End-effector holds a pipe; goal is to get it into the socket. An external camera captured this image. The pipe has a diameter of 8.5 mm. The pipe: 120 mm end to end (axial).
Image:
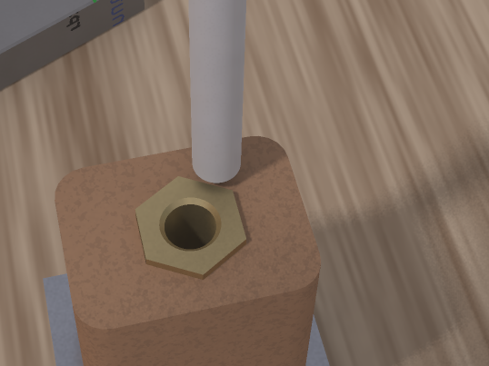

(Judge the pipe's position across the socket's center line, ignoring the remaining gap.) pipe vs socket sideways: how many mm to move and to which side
5 mm, left

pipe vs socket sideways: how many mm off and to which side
5 mm, right

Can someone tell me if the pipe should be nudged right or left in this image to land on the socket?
It should be nudged left.

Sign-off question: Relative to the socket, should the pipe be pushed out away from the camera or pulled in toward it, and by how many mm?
In toward the camera, 11 mm
